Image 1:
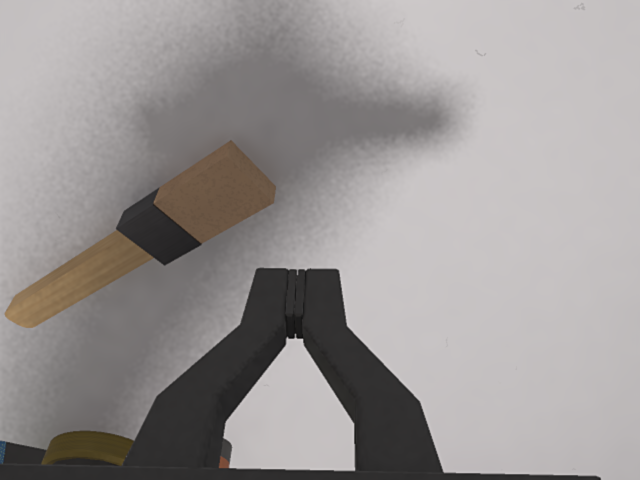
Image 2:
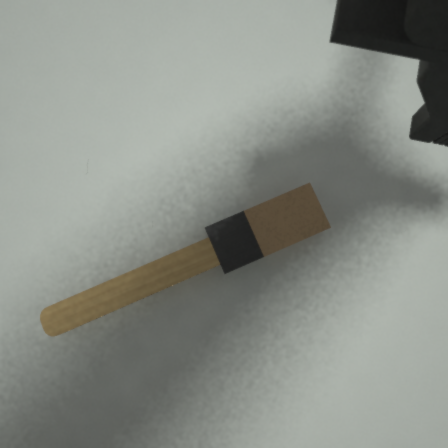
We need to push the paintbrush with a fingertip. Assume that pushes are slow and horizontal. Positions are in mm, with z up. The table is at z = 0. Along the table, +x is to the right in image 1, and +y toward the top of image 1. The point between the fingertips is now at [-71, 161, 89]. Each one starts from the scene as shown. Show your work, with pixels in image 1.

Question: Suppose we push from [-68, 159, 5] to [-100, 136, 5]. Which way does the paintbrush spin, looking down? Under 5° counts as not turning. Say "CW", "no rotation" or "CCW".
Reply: Center of mass: [133, 245]
Path: [316, 132] to [245, 176]
The line of the push goes through the center of mass.
That leaves almost no lever to turn it.
Answer: no rotation

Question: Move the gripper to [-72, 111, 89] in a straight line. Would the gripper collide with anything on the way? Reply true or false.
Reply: Path of the gripper's tip: [298, 281] to [299, 374]
Height above the table: 89 mm to 89 mm
Nothing is in the way.
Answer: false
